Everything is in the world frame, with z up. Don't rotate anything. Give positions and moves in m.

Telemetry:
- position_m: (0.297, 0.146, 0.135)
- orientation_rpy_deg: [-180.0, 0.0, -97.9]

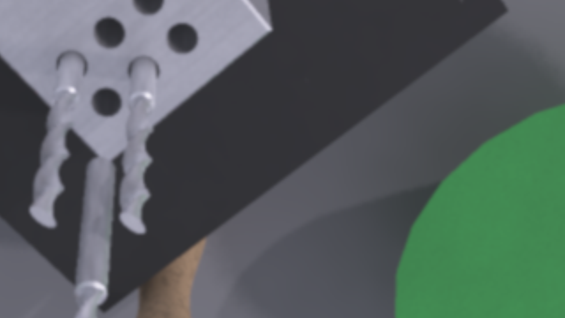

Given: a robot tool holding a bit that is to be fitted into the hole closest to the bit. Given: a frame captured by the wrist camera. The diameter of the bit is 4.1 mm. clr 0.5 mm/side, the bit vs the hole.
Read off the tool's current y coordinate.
0.146
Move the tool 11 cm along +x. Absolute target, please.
(0.407, 0.146, 0.135)
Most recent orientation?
[-180.0, 0.0, -97.9]
